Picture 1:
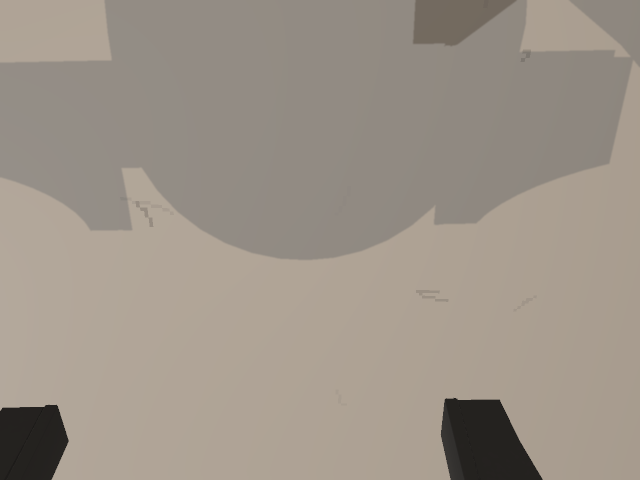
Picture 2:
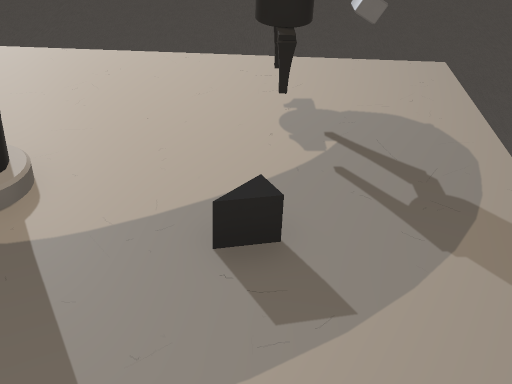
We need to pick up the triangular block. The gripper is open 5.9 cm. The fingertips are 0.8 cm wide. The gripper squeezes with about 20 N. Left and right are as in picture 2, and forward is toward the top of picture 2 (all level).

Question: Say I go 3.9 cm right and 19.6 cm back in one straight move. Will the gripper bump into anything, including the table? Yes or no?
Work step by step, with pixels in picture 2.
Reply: Path of the gripper's tip: (280, 79) to (339, 180)
Height above the table: 4.6 cm to 4.6 cm
Nothing is in the way.
Answer: No
